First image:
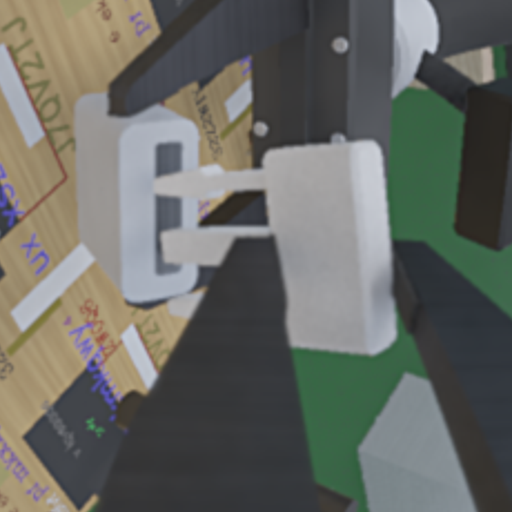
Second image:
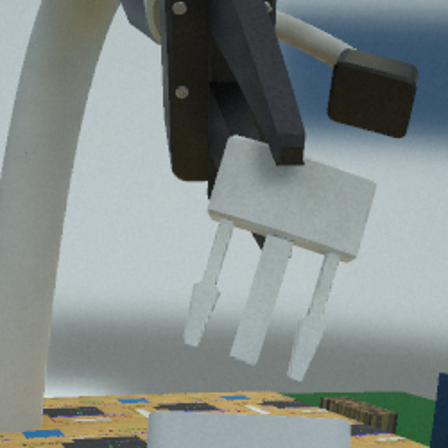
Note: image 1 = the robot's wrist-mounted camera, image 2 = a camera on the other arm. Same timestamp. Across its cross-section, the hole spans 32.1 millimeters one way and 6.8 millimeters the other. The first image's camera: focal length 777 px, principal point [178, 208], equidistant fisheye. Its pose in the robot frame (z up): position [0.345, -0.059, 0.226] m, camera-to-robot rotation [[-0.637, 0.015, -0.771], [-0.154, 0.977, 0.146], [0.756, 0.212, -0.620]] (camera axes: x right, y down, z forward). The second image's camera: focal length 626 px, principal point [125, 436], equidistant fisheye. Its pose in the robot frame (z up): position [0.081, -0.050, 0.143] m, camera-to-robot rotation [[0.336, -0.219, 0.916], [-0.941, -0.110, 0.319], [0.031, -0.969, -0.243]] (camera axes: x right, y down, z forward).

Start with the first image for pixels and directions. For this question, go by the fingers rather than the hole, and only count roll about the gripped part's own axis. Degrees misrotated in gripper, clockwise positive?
-12°
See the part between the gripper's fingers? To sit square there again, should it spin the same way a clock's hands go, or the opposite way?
It should spin the same way as a clock's hands, by 12°.
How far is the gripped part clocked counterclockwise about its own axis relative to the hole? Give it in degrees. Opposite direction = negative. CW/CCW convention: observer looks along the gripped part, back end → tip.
-2
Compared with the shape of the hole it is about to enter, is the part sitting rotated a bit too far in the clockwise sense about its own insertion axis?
Yes
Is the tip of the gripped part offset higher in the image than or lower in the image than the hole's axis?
Lower
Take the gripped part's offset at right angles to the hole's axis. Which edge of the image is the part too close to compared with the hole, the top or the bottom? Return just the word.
bottom
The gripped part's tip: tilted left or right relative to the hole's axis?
Left
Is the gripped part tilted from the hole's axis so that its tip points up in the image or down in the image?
Down
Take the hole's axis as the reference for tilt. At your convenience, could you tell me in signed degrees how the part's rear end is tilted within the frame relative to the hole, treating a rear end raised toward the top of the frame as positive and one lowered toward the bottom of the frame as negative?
+15°
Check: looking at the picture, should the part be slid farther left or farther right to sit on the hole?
Farther right
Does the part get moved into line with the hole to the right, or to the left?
right
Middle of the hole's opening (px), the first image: [168, 210]
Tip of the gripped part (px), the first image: [171, 245]
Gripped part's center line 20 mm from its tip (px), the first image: [244, 246]
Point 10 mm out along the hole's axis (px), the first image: [186, 224]
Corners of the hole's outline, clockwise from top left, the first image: [154, 143], [183, 140], [182, 272], [154, 277]
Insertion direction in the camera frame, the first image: [-0.39, -0.31, 0.87]
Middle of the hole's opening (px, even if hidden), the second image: [251, 423]
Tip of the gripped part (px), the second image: [242, 361]
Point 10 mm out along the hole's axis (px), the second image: [252, 378]
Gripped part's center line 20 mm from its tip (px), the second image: [268, 277]
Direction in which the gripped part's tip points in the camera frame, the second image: [-0.29, 0.94, 0.21]
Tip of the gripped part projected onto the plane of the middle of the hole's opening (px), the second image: [241, 429]
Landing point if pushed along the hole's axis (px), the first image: [144, 220]
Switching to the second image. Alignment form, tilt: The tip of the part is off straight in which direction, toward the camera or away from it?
The tip is off straight by 22° away from the camera.
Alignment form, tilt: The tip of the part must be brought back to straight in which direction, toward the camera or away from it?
The tip must be brought back 22° toward the camera.
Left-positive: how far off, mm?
2.2 mm
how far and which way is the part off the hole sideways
2.2 mm left
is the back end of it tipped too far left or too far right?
right
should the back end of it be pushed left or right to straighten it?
left
